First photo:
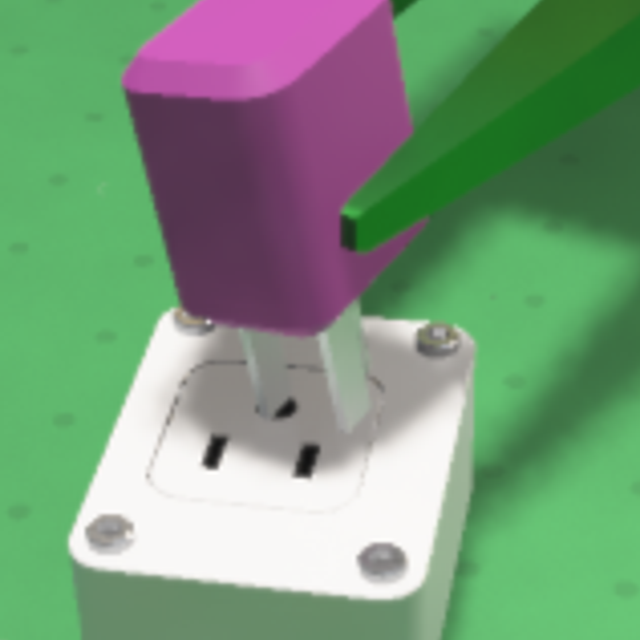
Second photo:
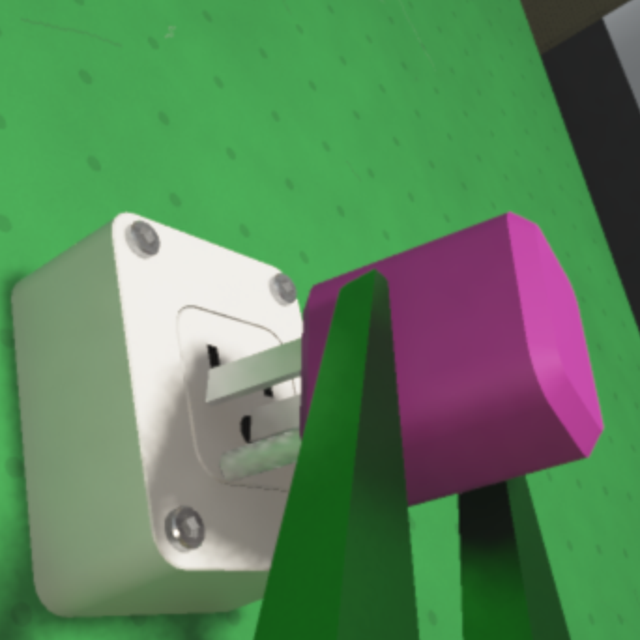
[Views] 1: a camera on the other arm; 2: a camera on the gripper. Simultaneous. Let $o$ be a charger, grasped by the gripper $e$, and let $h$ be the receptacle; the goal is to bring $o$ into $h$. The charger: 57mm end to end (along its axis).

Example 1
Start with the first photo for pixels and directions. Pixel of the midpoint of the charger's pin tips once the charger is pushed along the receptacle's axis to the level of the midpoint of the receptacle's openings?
[335, 402]
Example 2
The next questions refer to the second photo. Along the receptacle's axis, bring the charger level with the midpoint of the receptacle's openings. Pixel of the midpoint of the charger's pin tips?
[221, 438]
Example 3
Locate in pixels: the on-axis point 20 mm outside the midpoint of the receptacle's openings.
[337, 353]
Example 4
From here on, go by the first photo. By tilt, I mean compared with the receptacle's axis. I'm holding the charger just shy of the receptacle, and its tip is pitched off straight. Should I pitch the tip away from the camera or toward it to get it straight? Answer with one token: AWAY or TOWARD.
AWAY
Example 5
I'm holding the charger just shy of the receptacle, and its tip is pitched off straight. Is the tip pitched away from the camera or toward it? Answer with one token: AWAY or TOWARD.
TOWARD
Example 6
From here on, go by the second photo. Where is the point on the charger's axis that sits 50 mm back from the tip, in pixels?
[524, 339]
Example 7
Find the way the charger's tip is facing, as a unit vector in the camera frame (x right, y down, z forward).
[-0.88, 0.32, 0.34]
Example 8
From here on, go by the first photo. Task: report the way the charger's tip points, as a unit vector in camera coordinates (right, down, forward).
[0.20, 0.79, 0.58]
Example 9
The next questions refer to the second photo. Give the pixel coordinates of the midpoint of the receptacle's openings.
[246, 399]
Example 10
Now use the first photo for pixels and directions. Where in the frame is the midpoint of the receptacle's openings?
[268, 433]
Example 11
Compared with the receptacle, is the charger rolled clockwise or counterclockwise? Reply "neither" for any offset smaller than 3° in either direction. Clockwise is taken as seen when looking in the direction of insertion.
clockwise
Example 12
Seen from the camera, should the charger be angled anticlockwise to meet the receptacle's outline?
Yes
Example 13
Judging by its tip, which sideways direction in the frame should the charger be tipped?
Left
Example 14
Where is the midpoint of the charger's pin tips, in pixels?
[334, 394]
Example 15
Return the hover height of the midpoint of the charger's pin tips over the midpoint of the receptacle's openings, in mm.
1.5 mm
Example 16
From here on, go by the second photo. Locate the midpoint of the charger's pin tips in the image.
[228, 435]
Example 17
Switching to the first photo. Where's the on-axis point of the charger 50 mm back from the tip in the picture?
[261, 62]
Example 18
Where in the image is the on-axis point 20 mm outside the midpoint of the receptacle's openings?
[262, 312]
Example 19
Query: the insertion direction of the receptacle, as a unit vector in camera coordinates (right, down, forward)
[0.04, 0.75, 0.66]
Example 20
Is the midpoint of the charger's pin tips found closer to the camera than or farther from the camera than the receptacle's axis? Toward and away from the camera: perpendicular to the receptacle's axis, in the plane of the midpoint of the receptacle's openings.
farther
